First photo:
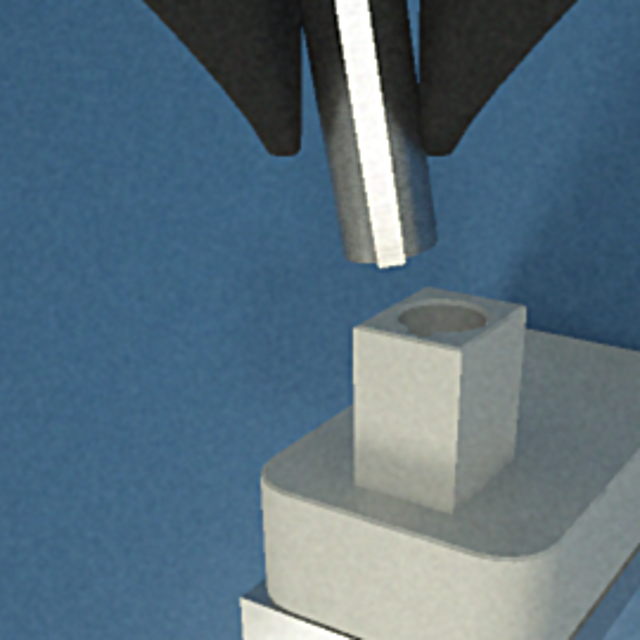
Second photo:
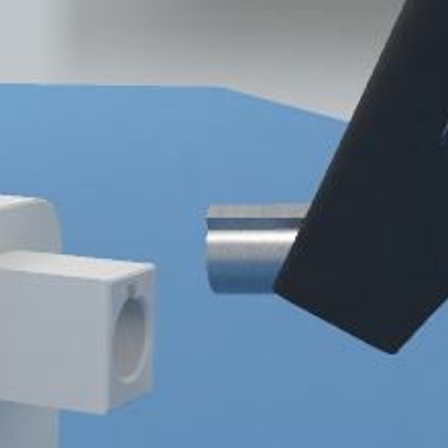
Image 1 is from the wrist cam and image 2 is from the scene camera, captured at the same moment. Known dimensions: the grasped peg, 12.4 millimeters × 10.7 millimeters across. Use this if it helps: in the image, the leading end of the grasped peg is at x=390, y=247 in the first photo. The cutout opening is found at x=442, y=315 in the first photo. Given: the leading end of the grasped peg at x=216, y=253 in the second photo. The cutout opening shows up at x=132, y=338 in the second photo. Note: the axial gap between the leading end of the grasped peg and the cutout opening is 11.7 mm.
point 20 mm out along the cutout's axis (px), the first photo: x=449, y=150
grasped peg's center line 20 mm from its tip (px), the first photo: x=360, y=54
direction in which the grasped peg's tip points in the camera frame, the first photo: [0.16, 0.86, 0.49]
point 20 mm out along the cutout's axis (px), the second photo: x=269, y=356
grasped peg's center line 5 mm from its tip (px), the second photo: x=253, y=253
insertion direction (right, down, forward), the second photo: [-0.90, -0.13, 0.41]
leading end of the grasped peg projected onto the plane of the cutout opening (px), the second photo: x=135, y=245
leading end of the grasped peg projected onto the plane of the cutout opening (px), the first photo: x=388, y=346

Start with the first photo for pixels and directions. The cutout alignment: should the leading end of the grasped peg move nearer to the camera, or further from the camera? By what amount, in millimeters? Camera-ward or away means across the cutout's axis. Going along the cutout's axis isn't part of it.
further, 11.1 mm

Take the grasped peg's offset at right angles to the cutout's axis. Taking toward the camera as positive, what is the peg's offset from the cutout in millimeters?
11.1 mm

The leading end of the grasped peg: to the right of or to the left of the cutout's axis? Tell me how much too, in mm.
left, 6.4 mm

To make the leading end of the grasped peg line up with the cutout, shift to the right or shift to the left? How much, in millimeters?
right, 6.4 mm

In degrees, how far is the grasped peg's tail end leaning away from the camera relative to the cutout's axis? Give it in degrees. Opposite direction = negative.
0.4

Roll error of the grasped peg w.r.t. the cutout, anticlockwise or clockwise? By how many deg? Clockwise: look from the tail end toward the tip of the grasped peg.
anticlockwise, 32.1 degrees

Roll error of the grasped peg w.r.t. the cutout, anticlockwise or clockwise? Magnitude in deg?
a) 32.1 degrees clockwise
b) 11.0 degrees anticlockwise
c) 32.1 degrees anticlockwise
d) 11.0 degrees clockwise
c

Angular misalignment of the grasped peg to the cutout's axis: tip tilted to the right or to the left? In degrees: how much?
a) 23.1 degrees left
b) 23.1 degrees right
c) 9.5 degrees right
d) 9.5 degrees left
c

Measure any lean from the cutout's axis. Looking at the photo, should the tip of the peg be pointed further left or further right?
It should be pointed further left.

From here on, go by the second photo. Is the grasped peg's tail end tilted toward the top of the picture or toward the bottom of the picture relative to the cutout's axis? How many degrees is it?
up, 5.9 degrees

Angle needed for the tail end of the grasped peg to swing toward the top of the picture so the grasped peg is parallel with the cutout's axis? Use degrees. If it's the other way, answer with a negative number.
-5.9
